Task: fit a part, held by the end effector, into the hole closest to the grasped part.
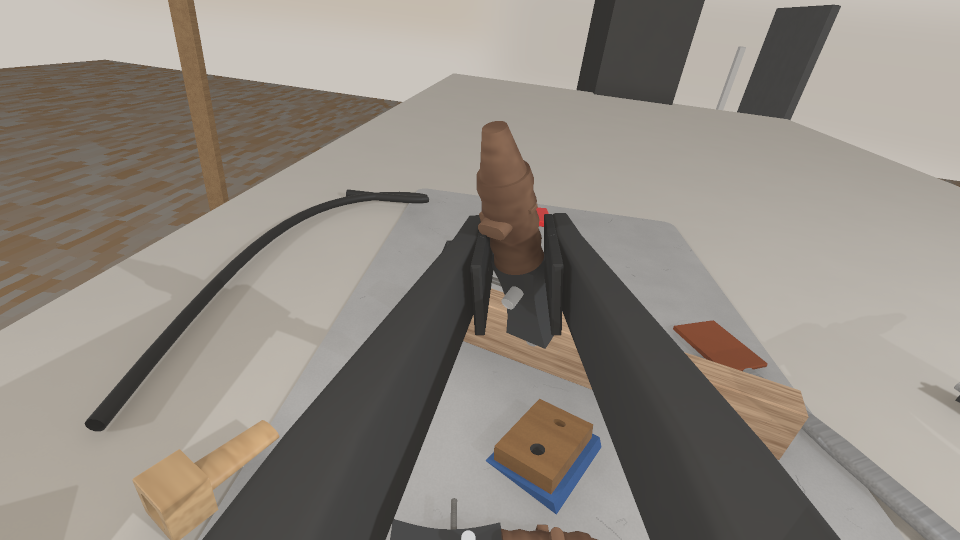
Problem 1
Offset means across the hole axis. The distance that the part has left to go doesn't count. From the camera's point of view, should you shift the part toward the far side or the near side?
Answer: The near side
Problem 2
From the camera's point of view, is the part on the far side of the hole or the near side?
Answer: The far side
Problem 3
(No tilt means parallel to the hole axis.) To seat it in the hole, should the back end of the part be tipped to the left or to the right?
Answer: right
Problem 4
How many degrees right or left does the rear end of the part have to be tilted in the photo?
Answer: 8° right.
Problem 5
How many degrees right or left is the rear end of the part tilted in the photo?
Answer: 8° left.
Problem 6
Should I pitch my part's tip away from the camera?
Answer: No.
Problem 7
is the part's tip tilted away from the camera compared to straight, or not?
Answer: yes
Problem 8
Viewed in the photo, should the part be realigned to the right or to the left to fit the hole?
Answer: Right
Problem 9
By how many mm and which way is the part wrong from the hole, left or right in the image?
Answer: 3.7 mm left
